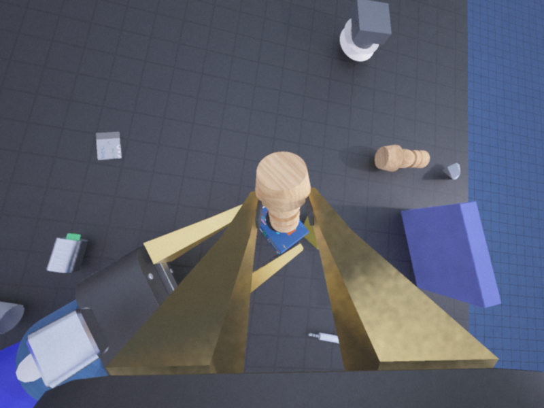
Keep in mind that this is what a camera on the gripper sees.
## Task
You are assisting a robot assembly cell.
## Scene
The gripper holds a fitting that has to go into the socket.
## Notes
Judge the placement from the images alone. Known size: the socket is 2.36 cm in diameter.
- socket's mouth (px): (278, 219)
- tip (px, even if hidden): (284, 220)
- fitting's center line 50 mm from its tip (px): (282, 183)
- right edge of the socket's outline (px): (291, 219)
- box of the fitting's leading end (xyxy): [271, 208, 298, 232]
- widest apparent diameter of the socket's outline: 26 px
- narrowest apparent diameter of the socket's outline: 25 px
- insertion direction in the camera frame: [-0.12, 0.25, 0.96]
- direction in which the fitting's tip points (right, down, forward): [0.08, 0.52, 0.85]
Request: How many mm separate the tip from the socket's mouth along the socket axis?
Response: Can't tell exactly when looking along the axis: about 11 to 32 mm. A side view would help.
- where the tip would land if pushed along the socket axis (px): (281, 223)
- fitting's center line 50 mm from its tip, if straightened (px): (298, 204)
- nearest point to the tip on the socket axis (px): (281, 214)
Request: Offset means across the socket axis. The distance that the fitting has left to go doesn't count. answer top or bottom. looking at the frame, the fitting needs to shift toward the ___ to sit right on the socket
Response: top
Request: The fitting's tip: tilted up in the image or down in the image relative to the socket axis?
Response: down
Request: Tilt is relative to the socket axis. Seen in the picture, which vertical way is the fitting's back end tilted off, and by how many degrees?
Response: Up, 16.6°
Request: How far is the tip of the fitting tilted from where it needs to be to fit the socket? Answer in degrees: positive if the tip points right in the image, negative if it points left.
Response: +10.7°
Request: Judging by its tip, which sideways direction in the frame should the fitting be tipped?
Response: Left
